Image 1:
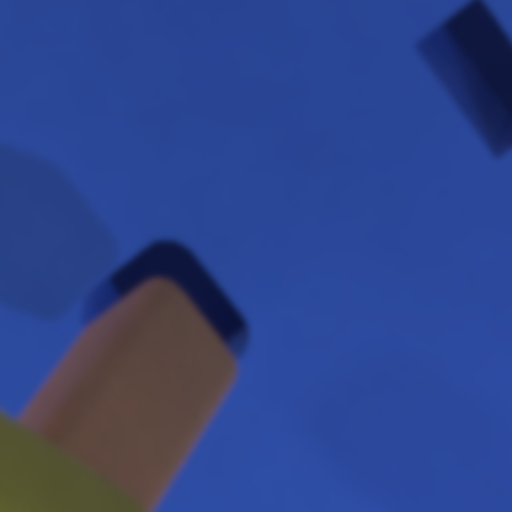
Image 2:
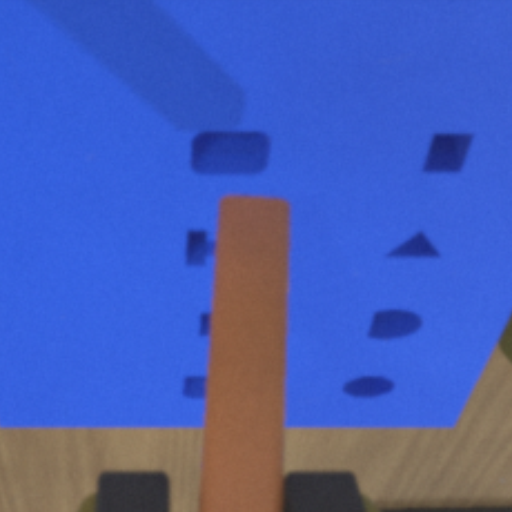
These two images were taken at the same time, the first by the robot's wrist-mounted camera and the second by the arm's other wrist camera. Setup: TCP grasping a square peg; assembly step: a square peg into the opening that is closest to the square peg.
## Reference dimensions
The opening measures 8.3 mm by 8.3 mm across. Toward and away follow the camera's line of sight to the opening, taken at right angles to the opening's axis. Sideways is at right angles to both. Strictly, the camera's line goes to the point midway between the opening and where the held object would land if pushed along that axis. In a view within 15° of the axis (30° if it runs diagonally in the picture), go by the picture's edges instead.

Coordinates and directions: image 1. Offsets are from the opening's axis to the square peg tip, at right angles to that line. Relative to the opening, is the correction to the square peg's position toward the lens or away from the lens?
Away from the lens

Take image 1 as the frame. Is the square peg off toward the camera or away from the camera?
toward the camera

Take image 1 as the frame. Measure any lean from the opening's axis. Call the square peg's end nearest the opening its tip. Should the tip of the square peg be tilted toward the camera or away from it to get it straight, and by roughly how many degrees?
Away from the camera, 5°

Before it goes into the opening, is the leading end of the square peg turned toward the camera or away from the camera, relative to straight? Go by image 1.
toward

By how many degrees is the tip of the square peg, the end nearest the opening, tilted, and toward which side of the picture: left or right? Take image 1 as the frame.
2° to the right

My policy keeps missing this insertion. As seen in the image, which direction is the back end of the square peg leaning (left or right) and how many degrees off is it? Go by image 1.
Left, 2 degrees

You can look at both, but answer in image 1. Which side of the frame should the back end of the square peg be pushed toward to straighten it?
Right

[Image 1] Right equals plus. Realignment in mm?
-0.6 mm

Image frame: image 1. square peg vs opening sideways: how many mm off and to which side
0.6 mm, right
